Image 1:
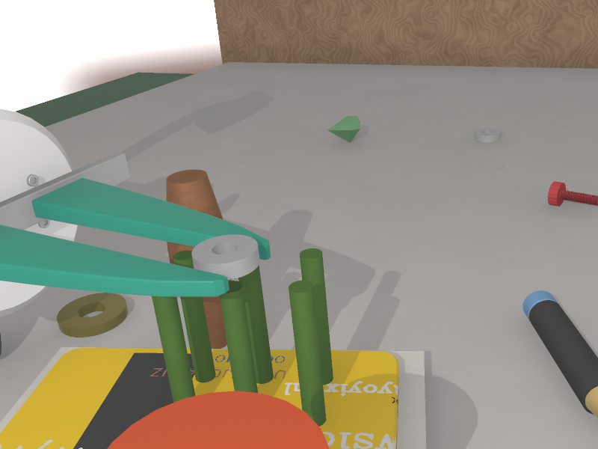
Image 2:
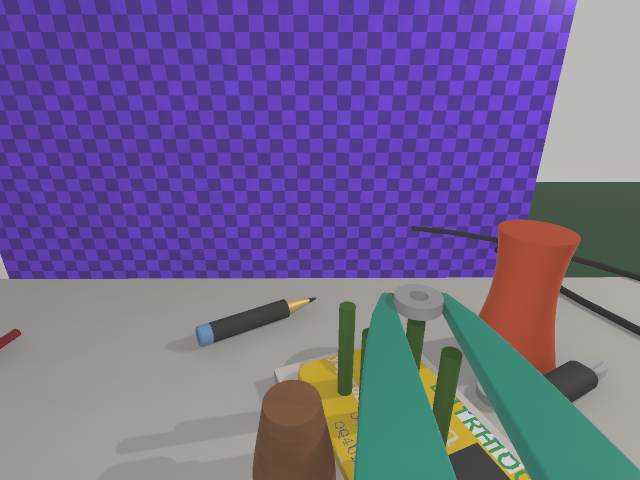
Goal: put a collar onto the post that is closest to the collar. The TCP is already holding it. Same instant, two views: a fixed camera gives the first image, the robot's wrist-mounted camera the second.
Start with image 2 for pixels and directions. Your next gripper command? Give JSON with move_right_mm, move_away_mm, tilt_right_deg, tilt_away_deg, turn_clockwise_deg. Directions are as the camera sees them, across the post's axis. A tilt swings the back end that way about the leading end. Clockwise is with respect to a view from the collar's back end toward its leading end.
{"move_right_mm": 0.4, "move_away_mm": 0.5, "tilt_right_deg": 0, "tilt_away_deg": 0, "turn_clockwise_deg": 0}
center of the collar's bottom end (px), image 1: (227,265)
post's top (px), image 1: (230,286)
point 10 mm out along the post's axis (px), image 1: (226,258)
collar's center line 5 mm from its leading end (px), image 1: (225,250)
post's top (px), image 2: (416,321)
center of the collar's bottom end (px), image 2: (417,307)
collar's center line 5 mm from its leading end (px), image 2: (418,297)
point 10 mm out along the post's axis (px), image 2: (418,301)
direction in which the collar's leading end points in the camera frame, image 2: [0.00, 0.92, 0.38]
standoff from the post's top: 7.3 mm
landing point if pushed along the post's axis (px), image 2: (415,321)
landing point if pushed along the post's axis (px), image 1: (230,285)
